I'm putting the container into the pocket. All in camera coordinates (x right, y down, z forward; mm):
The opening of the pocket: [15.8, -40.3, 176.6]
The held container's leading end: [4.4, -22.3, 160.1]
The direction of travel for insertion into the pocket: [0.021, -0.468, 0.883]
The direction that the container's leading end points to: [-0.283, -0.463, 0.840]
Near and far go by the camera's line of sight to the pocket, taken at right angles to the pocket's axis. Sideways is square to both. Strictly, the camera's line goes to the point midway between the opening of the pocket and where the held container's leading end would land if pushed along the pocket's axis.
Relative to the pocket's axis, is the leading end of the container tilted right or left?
Left
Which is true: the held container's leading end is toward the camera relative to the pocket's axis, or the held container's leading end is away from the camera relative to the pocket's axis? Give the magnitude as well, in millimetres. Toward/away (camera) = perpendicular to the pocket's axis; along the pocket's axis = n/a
Away, 7 mm
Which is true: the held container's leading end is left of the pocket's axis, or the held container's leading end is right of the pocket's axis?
Left
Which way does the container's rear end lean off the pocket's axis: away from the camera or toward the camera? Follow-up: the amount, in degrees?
Away, 3 degrees
